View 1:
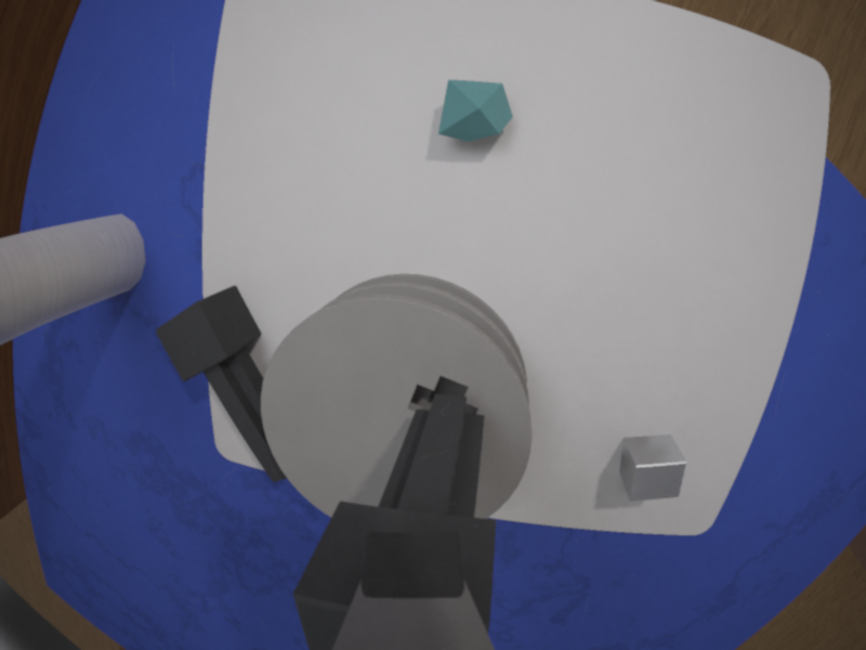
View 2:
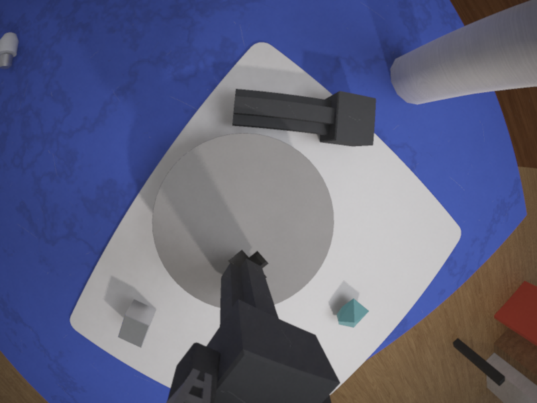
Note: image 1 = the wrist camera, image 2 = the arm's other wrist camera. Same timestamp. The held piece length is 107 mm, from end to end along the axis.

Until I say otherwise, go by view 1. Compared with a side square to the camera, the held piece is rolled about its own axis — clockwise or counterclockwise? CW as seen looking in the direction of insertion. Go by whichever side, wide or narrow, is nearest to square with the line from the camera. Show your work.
Across its tip, its midline runs from [415, 422] to [483, 428]
Square to the camera, that would run from [416, 418] to [482, 432]
So it's rolled about 9° counterclockwise
Final answer: Counterclockwise
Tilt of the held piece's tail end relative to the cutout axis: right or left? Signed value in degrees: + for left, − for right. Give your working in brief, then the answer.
Tip at [449, 425]
50 mm back along its center line: [430, 505]
If it were straight, that would be at [430, 505]
The difference has a component of 0.0 px right
At about 3.3 px/mm, that's 0.0 / 3.3 = 0.0 mm
Its tail end leans asin(0.0 / 50) = 0° that way
Final answer: 0
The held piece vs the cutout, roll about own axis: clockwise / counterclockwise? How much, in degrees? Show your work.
Across its tip, its midline runs from [415, 422] to [483, 428]
Matched to the cutout, that would run from [417, 413] to [480, 437]
So it's rolled about 19° counterclockwise
Final answer: Counterclockwise, 19°
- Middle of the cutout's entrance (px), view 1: [442, 408]
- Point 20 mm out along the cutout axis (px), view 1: [436, 432]
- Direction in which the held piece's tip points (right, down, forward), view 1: [0.14, -0.30, 0.94]
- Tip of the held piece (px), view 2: [243, 279]
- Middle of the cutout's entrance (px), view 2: [247, 269]
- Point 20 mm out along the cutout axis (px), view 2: [250, 281]
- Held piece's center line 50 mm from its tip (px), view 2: [249, 319]
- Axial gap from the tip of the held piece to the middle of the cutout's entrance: 10.7 mm
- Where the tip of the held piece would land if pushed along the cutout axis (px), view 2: [242, 272]
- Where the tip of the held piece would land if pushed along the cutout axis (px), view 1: [452, 413]
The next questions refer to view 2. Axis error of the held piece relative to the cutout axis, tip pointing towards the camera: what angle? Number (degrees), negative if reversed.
0
